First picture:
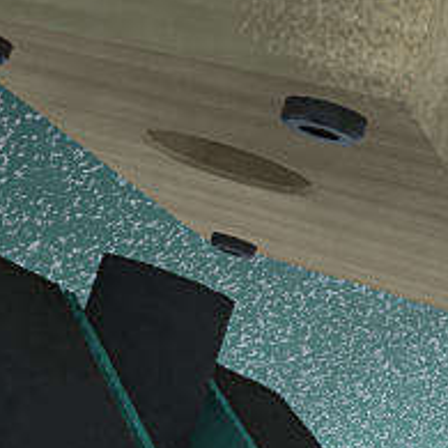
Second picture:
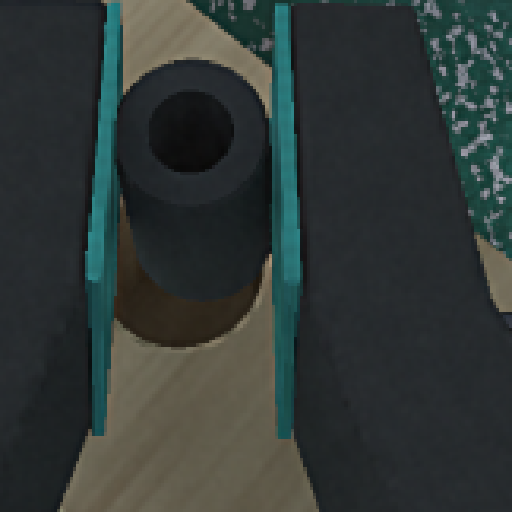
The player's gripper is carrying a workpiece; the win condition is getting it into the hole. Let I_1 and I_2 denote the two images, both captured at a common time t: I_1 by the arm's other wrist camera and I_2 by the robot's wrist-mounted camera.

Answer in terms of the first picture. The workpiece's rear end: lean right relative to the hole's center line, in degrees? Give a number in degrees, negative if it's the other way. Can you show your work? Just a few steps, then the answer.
Leading end at (167, 277)
10 mm back along its center line: (126, 402)
If it were straight, that would be at (127, 402)
The difference has a component of 0.4 px left
At about 14.06 px/mm, that's 0.4 / 14.06 = 0.0 mm
Its rear end leans asin(0.0 / 10) = 0° that way
Answer: 0
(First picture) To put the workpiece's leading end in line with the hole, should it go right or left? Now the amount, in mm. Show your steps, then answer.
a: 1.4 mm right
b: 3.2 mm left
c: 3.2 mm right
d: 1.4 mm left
Leading end at (167, 277), hole at (225, 162)
Gap along the axis ≈ 10.5 mm
Pushed straight in, it lands at (208, 151)
Its miss has a component of 19.2 px left
Scale that way ≈ 13.44 px/mm
Offset = 19.2 / 13.44 = 1.4 mm
Answer: a
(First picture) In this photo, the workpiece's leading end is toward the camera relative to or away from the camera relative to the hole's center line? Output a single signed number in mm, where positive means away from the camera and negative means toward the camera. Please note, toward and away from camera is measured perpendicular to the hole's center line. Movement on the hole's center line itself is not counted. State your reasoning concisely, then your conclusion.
The first picture: leading end at (167, 277), hole at (225, 162)
The second picture: leading end at (203, 229), hole at (179, 259)
Let g be the gap along the axis, d the offset away from the first picture's camera, and s the offset to the right in the first picture
s ≈ -1.4 mm
In the first picture it looks 9.9 mm out along the axis: 0.98 g + 0.19 d = 9.9
In the second picture it looks 1.7 mm out along the axis: 0.32 g + 0.91 d - 0.27 s = 1.7
Solving: g = 10.5 mm, d = -2.3 mm
Answer: -2.3
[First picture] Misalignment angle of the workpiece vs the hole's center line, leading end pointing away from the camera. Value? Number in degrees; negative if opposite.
0
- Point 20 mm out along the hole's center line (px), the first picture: (148, 402)
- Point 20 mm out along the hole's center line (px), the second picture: (162, 161)
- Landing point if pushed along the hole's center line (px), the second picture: (210, 277)
